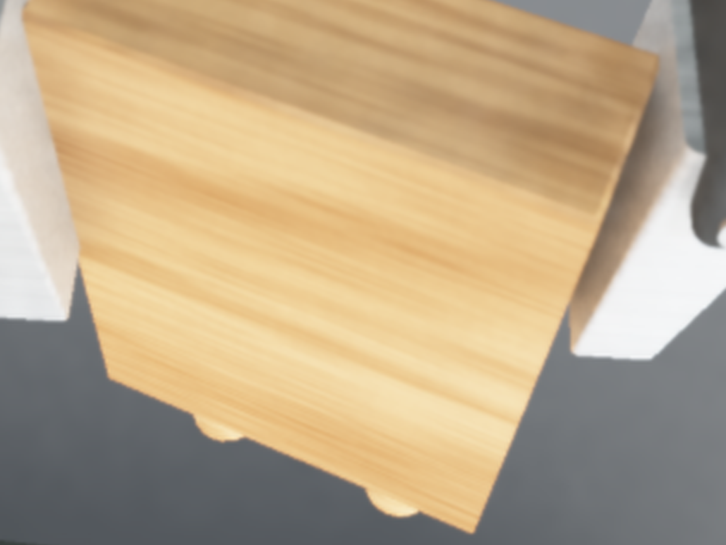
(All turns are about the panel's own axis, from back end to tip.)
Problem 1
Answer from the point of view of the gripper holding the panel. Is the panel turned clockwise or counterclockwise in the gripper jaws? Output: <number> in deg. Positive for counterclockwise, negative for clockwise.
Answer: -21
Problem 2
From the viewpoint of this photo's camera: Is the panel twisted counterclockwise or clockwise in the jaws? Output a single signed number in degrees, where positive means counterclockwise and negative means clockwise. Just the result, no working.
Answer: -21
